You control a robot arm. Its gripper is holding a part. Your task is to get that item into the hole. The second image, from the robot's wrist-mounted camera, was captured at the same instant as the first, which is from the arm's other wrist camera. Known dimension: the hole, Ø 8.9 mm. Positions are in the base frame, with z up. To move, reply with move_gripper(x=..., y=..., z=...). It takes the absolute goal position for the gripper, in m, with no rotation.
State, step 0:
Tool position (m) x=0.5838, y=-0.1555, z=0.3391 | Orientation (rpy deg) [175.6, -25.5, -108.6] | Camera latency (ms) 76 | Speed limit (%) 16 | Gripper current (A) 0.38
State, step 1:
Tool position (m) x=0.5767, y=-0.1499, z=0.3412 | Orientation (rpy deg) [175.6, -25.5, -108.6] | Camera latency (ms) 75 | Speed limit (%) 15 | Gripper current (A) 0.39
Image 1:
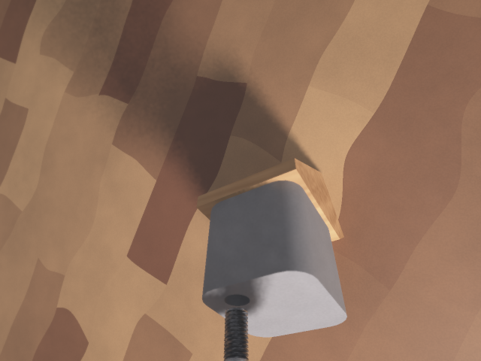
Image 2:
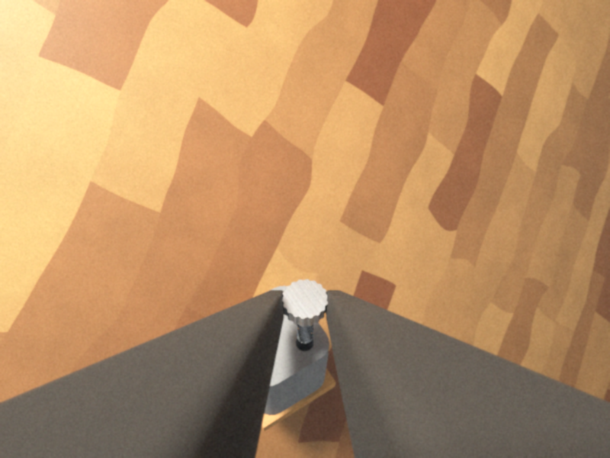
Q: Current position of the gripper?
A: x=0.5767, y=-0.1499, z=0.3412
